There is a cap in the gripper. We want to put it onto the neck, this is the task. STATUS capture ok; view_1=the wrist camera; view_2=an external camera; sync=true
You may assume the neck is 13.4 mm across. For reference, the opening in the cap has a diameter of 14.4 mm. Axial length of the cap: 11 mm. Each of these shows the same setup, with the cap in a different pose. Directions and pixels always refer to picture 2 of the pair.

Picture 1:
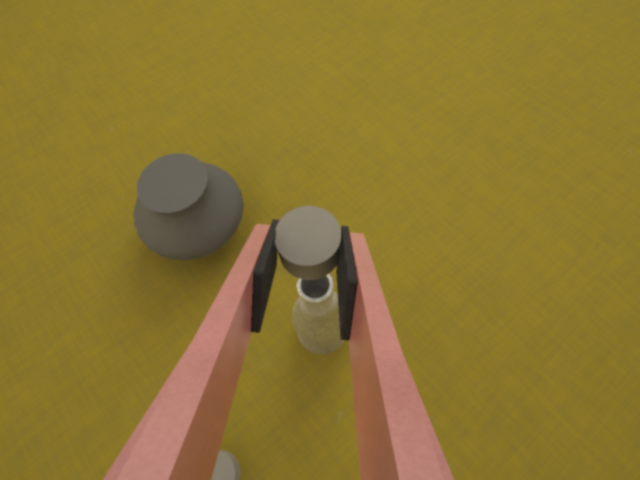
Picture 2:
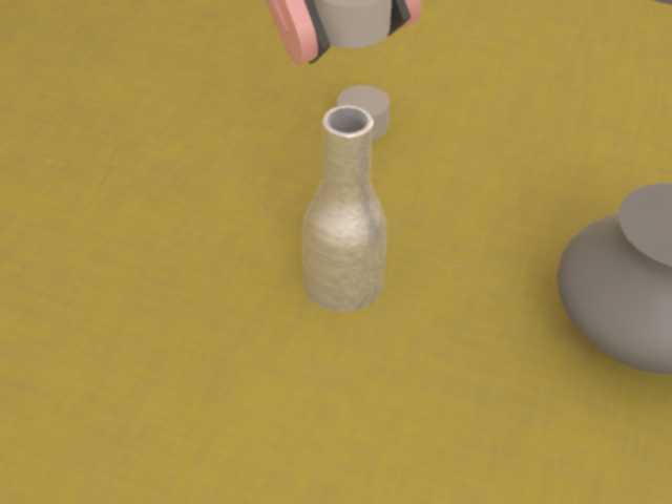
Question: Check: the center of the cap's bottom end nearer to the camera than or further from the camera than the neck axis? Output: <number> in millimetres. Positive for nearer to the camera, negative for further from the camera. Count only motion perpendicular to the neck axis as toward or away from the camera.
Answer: +0.2

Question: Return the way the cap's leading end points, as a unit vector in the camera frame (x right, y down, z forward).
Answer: [-0.02, 0.70, 0.71]

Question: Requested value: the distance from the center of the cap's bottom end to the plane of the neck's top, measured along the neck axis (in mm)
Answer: 29.1 mm

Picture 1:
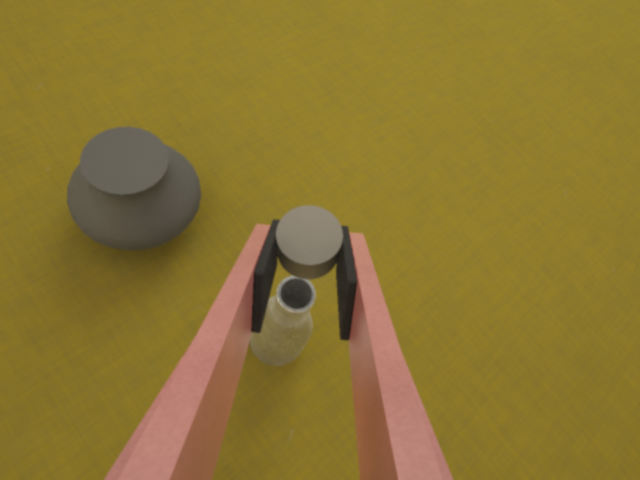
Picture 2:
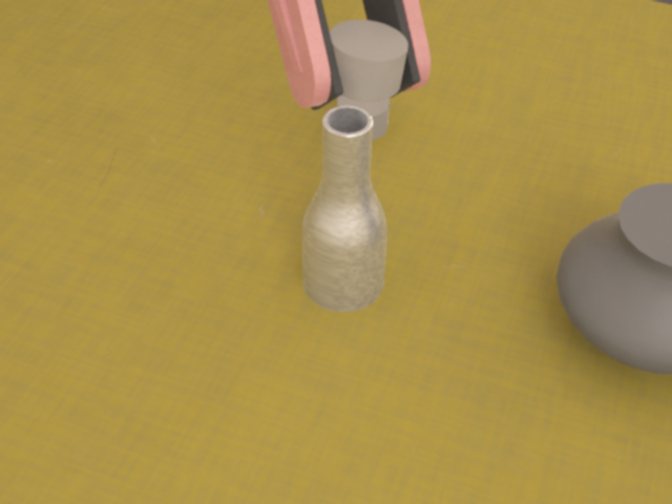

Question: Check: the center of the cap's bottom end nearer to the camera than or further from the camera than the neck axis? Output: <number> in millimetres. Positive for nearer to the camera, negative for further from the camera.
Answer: +7.0

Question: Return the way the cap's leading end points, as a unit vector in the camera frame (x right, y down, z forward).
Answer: [-0.13, 0.74, 0.66]

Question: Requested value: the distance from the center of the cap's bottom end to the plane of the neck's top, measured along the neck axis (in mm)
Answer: 18.1 mm

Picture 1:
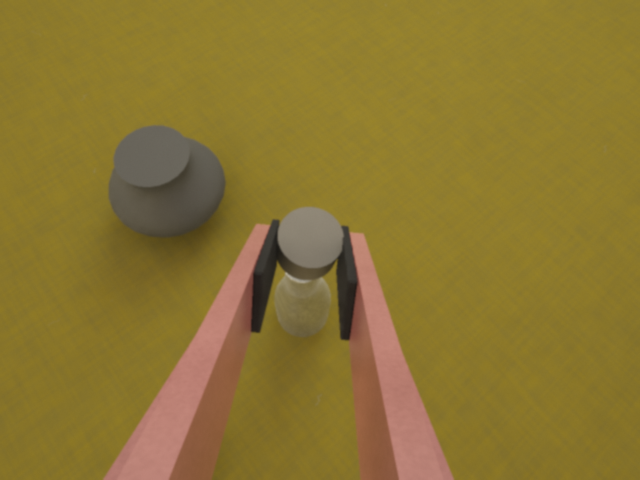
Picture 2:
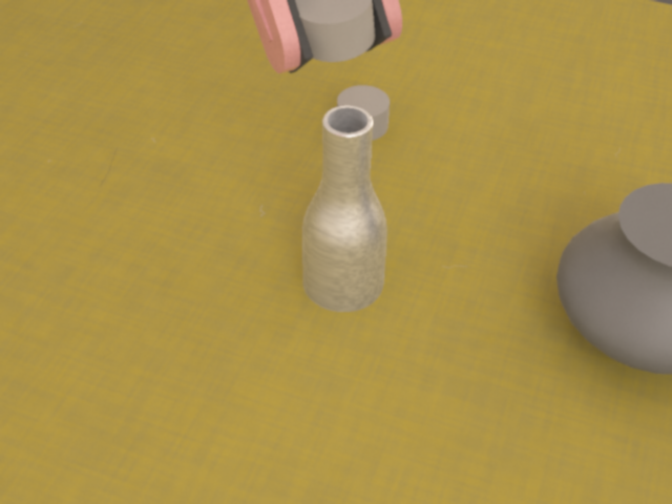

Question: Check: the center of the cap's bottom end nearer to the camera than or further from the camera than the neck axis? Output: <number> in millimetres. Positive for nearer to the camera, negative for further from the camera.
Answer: -3.1

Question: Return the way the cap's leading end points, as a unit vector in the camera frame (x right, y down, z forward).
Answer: [0.09, 0.66, 0.74]

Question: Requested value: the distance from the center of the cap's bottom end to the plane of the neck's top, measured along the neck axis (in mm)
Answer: 23.4 mm

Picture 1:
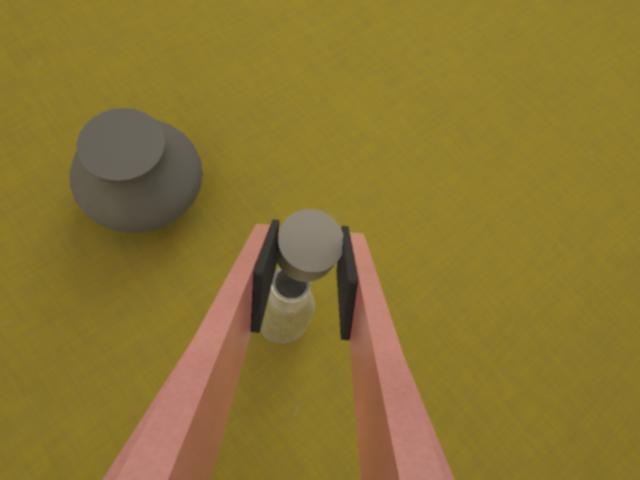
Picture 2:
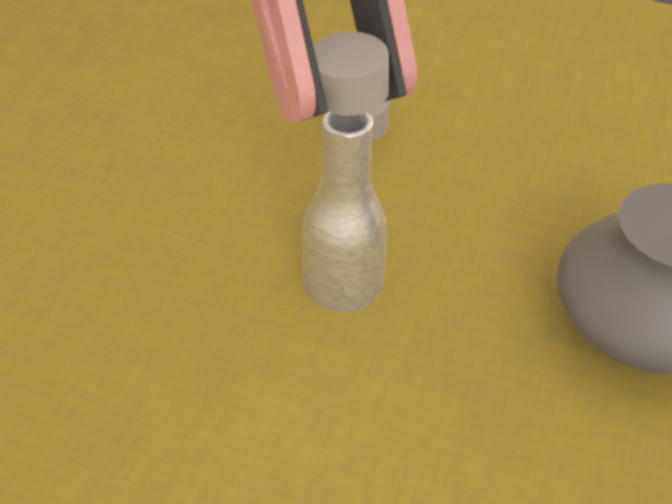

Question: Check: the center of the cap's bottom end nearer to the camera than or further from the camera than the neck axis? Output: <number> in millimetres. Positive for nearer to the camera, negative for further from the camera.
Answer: +7.1

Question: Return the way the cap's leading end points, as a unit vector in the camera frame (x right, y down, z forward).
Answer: [0.04, 0.68, 0.73]

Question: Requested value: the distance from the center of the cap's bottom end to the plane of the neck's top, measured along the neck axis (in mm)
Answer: 14.5 mm

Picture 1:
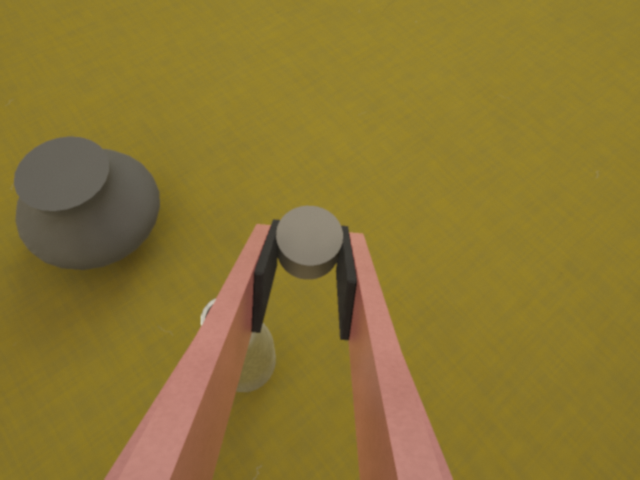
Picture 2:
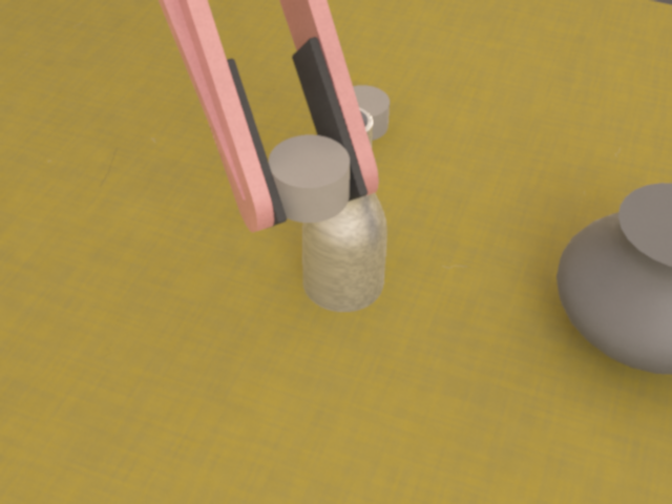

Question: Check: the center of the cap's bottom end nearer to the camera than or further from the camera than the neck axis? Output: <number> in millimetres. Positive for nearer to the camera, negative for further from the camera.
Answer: +30.7

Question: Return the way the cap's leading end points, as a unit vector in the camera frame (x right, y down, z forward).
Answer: [-0.01, 0.70, 0.72]

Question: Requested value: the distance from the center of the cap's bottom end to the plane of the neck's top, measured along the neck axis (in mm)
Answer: 0.2 mm

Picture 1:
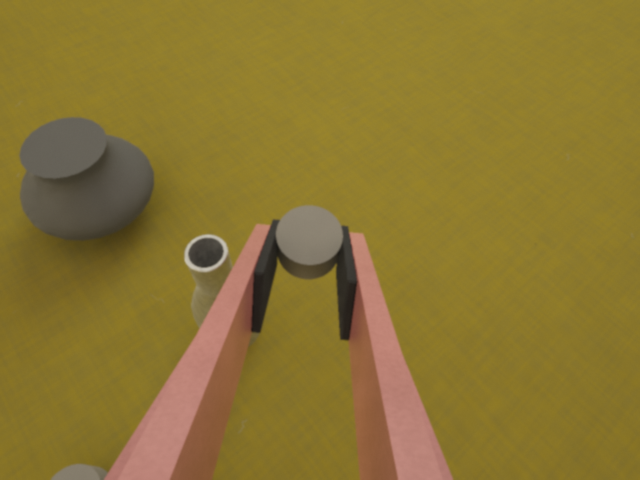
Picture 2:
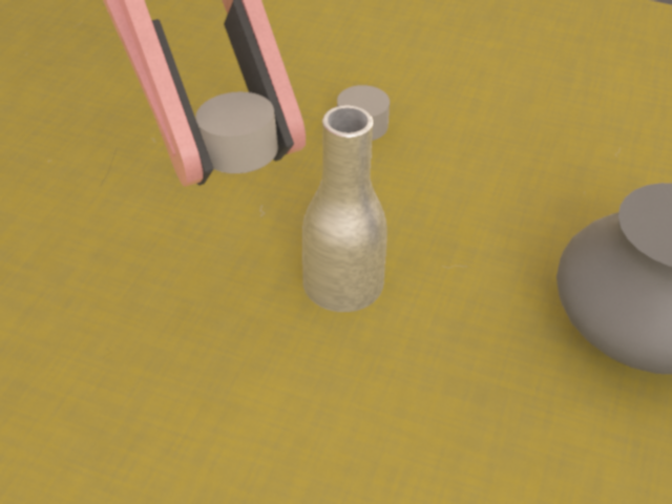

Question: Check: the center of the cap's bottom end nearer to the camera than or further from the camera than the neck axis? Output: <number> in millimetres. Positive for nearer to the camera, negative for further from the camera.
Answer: +14.6

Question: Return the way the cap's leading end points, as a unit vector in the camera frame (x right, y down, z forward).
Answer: [0.04, 0.74, 0.67]

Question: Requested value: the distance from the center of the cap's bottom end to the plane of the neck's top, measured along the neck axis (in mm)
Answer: 2.0 mm
